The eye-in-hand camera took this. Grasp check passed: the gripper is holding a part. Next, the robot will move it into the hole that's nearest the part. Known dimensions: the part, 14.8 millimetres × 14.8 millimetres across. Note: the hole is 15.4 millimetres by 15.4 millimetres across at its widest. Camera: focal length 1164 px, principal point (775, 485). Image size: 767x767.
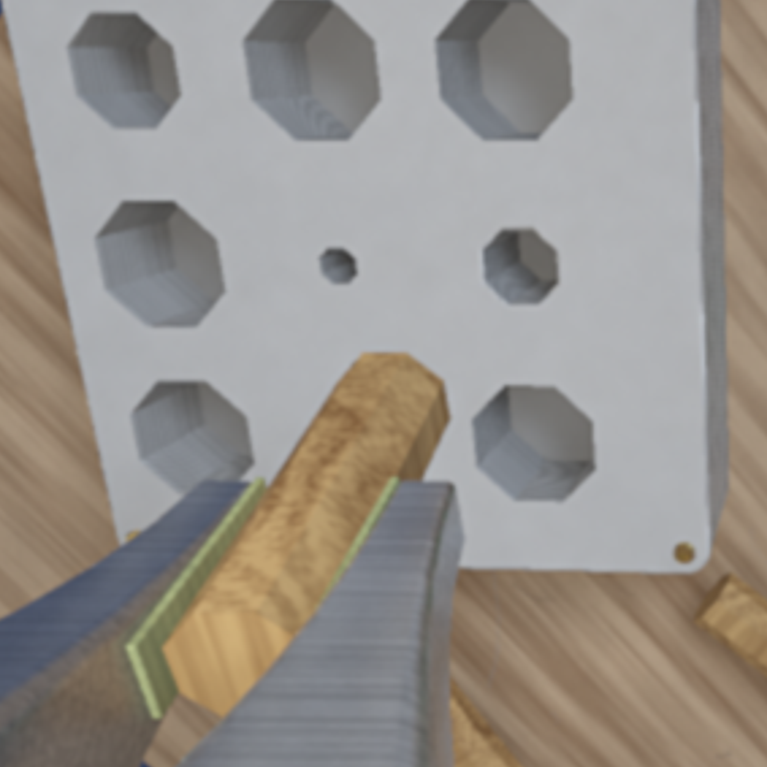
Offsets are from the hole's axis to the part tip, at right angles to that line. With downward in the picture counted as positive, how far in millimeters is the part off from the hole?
+5 mm
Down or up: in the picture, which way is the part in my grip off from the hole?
down
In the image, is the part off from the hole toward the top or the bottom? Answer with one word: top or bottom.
bottom
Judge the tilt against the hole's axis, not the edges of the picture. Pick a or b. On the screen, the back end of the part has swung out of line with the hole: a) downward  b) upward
a
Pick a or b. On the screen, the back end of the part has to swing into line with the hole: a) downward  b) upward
b
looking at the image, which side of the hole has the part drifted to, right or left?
right
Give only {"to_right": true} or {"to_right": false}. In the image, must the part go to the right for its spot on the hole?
{"to_right": false}
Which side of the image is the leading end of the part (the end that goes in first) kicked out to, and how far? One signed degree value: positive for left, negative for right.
4°
